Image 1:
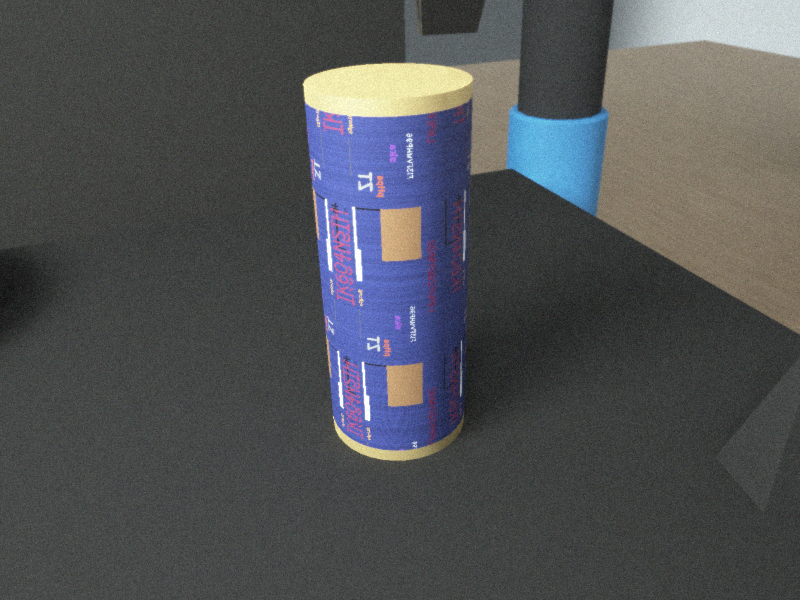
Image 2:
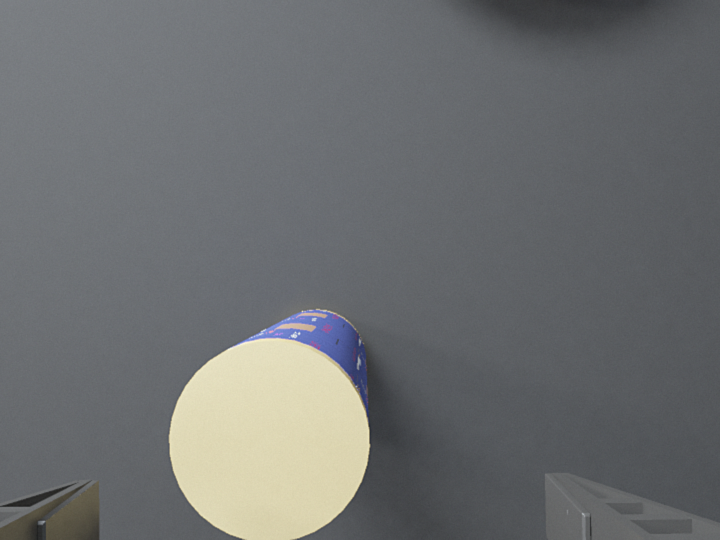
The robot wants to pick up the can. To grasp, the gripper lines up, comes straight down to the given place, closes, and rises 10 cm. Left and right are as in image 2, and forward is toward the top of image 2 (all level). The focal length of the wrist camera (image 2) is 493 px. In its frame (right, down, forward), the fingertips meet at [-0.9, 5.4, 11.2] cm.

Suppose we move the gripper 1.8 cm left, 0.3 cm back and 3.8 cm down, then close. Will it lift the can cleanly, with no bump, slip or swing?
Yes

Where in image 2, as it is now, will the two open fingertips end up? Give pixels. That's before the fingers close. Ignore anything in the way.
[109, 463] and [440, 458]
